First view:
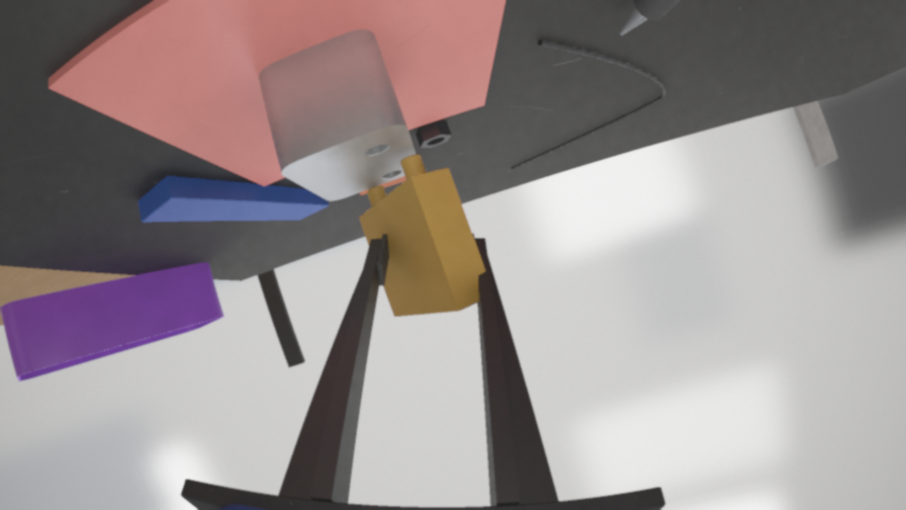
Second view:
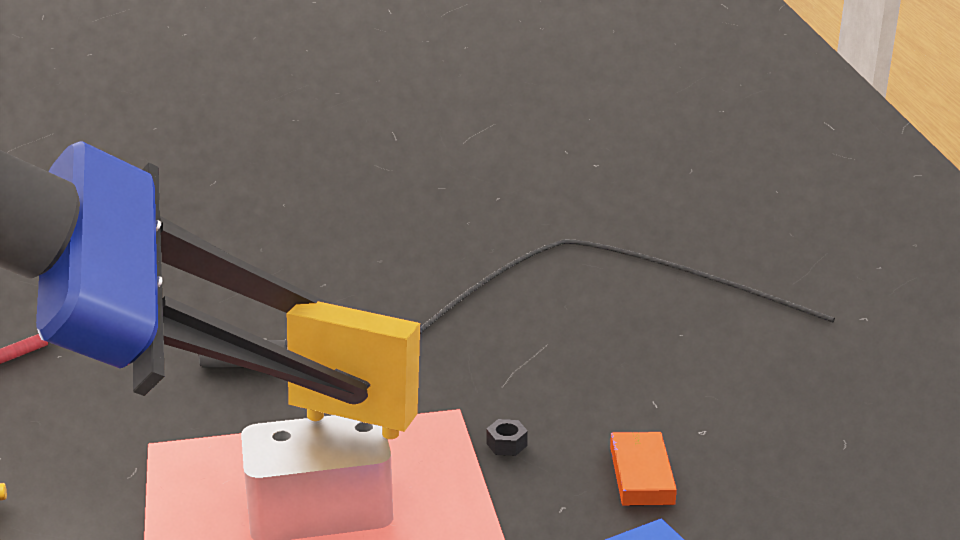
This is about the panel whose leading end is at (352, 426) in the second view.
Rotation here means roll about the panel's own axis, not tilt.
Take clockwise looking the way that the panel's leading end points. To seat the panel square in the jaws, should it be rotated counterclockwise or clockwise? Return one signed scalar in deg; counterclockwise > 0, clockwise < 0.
+31.5
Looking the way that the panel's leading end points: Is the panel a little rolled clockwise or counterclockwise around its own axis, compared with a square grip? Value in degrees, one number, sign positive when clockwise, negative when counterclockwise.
+31.5
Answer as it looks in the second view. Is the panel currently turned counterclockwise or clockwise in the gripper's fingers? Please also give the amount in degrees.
clockwise, 31.5 degrees
